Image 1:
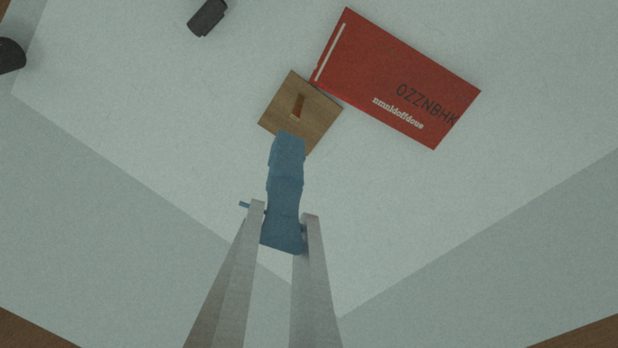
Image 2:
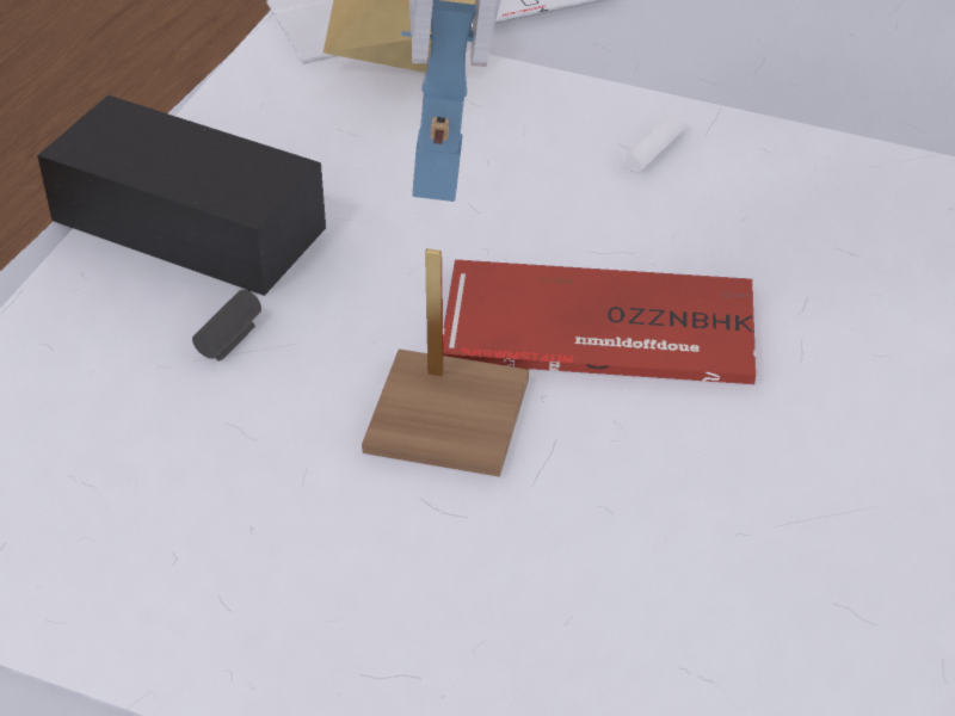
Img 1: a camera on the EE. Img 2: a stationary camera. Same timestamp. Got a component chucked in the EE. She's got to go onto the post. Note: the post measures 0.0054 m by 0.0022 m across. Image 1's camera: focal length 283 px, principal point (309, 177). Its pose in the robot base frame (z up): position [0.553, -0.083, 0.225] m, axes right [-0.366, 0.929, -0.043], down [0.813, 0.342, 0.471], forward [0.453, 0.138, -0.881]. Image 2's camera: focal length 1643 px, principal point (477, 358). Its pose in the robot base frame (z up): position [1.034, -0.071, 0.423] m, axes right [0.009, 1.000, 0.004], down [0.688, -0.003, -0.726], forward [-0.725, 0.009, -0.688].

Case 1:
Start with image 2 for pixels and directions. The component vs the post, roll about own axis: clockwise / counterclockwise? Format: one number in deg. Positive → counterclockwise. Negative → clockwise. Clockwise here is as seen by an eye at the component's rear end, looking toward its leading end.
9

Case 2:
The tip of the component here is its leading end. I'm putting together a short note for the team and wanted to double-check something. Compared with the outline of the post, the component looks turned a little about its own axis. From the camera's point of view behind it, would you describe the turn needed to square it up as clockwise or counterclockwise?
Clockwise

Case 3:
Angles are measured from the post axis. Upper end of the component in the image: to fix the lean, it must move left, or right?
left

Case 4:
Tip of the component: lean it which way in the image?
Right

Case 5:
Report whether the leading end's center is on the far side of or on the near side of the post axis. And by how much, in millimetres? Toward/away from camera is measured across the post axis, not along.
4.3 mm to the near side

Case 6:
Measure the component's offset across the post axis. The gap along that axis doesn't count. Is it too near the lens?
Yes

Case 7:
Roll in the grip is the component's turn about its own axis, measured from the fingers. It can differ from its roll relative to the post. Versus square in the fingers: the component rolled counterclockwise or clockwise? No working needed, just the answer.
clockwise
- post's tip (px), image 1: (294, 117)
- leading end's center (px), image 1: (288, 143)
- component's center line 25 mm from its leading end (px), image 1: (286, 168)
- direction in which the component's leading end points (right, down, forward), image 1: [-0.03, -0.52, 0.86]
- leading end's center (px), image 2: (434, 189)
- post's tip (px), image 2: (433, 250)
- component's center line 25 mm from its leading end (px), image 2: (440, 127)
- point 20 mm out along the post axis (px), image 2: (432, 204)
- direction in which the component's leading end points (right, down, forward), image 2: [-0.09, 0.71, 0.70]
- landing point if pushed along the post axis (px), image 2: (436, 258)
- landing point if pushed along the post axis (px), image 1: (293, 125)
